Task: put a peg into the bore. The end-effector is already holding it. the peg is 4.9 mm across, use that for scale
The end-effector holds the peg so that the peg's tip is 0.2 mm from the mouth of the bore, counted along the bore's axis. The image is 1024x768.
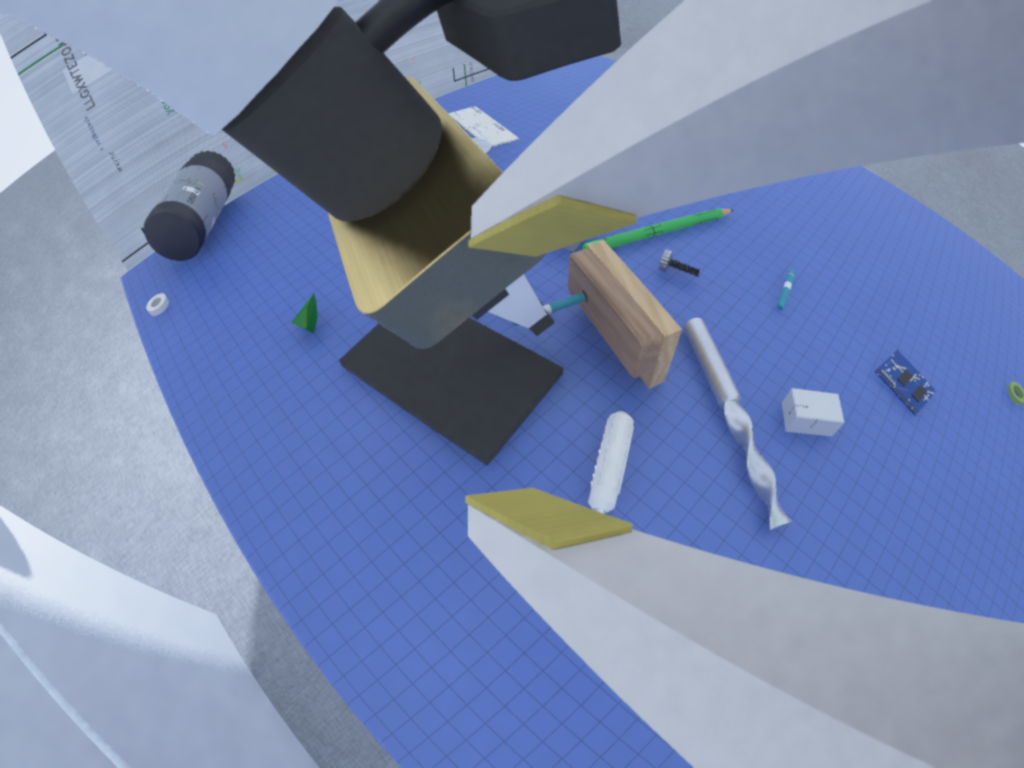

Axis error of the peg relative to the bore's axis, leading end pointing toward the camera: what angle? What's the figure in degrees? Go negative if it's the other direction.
0
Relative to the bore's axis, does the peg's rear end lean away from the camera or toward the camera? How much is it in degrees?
0 deg
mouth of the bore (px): (584, 296)
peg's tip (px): (583, 296)
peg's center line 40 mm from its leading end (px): (516, 320)
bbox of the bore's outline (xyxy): [581, 290, 587, 302]
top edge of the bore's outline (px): (582, 290)
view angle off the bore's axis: 67 deg
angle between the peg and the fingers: 61 deg
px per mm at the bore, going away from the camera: 0.7
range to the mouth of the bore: 27.3 cm
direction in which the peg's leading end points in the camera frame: [0.91, -0.36, 0.21]
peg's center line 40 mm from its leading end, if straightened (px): (516, 320)
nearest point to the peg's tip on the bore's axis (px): (584, 296)
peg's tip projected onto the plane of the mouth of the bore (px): (584, 296)
